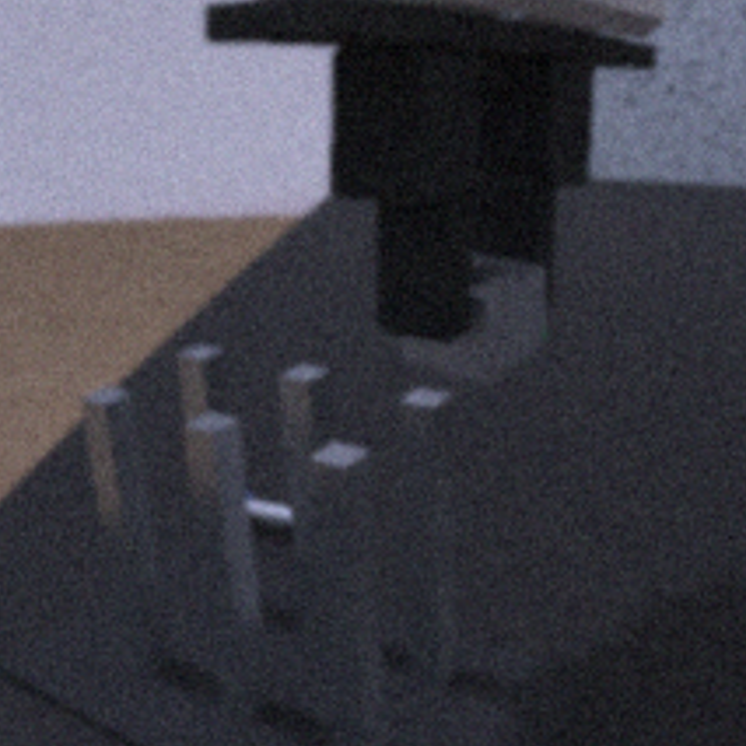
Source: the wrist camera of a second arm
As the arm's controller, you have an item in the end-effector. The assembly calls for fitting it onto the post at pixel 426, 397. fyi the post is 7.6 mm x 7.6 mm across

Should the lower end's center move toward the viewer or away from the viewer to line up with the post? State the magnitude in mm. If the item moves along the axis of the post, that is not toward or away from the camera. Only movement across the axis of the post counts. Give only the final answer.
toward, 4.9 mm
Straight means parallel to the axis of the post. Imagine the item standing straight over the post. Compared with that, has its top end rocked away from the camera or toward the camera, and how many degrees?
Toward the camera, 5 degrees.
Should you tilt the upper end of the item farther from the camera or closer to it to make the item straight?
farther
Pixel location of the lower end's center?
(474, 353)
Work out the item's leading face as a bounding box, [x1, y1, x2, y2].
[400, 325, 545, 385]
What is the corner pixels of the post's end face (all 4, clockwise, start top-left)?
(400, 400), (420, 388), (452, 394), (433, 407)
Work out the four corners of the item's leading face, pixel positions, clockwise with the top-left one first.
(400, 360), (461, 325), (545, 346), (488, 385)
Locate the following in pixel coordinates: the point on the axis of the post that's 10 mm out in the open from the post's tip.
(426, 349)
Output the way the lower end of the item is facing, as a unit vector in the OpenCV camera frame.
[0.01, 0.88, 0.48]
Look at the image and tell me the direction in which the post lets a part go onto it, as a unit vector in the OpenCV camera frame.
[-0.02, 0.92, 0.39]
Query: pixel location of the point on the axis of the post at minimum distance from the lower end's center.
(426, 361)
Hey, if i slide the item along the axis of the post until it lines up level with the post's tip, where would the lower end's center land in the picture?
(473, 388)
